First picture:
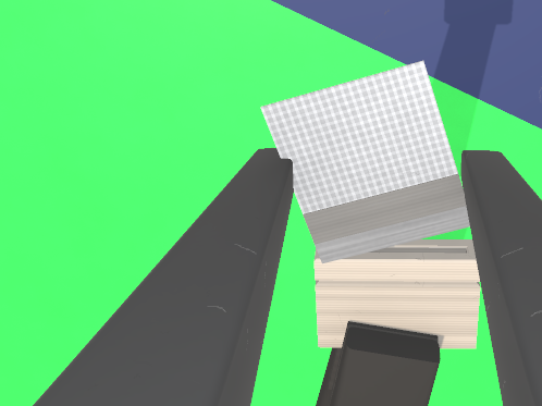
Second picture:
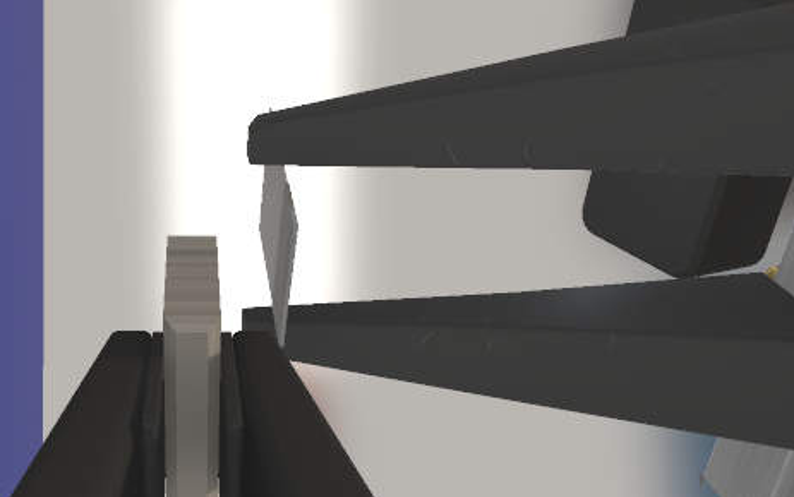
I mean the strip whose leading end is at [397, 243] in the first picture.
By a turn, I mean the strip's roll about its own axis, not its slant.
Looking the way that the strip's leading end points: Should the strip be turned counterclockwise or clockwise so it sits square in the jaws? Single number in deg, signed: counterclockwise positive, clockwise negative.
1
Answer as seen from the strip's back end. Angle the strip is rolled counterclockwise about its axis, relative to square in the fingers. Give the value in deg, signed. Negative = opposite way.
-1
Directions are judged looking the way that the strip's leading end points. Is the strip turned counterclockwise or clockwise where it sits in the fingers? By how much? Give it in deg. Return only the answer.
1 deg clockwise
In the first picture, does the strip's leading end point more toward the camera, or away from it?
away
